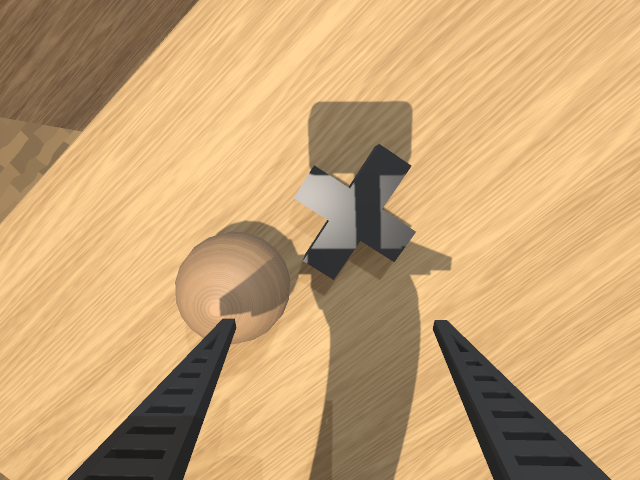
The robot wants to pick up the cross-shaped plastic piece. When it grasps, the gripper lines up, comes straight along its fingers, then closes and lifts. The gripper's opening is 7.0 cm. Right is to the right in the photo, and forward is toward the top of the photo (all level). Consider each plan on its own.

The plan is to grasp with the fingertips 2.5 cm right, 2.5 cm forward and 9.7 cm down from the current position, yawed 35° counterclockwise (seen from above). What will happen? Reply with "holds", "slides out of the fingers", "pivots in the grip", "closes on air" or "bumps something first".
bumps something first

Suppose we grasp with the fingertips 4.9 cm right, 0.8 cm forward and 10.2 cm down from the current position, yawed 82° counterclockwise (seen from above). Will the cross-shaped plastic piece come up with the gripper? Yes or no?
No

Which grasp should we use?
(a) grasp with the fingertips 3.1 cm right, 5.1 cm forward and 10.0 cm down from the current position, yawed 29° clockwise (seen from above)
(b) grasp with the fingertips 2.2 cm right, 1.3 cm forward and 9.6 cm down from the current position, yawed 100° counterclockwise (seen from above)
(a)

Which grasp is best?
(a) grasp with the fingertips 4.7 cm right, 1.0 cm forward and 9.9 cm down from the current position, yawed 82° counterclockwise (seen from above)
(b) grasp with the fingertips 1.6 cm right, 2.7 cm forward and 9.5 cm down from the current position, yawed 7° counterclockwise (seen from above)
(b)

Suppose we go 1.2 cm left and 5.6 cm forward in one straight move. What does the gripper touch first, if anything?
Nothing

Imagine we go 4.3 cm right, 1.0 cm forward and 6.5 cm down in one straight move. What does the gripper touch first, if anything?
Nothing

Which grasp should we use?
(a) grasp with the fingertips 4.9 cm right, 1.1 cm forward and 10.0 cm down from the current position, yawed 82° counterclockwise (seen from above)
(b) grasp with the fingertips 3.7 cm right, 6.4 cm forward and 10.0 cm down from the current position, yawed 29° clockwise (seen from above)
(b)

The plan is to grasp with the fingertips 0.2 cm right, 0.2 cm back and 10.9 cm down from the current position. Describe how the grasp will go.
A finger hits the ball on the way in.

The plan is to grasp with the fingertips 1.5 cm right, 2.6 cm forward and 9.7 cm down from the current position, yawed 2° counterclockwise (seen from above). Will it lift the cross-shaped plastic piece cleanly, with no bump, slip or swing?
Yes

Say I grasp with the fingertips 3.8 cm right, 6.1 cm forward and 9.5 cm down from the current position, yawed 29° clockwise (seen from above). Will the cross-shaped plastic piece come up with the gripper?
Yes.
